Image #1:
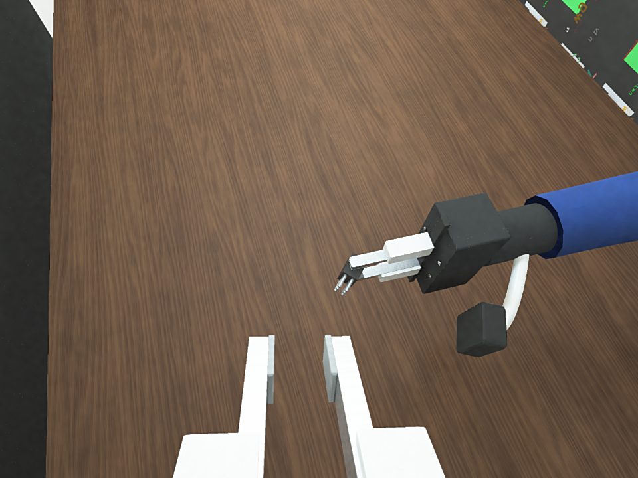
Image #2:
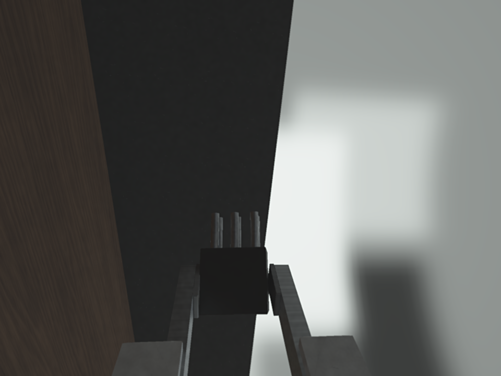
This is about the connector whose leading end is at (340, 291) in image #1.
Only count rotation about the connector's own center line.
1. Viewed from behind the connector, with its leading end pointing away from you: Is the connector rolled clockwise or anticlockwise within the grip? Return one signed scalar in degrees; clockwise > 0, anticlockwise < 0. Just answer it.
-12
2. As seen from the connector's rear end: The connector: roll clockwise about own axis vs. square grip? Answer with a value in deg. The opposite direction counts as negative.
-12
